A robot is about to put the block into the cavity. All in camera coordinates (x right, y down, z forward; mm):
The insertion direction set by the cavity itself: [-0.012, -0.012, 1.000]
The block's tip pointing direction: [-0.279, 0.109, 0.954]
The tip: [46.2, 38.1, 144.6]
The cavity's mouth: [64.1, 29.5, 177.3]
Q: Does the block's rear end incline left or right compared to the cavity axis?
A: Right

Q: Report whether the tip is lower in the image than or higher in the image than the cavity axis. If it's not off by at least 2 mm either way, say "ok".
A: Lower

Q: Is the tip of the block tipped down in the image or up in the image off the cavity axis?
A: Down

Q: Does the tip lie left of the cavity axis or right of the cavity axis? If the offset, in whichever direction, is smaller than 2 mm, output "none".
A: Left
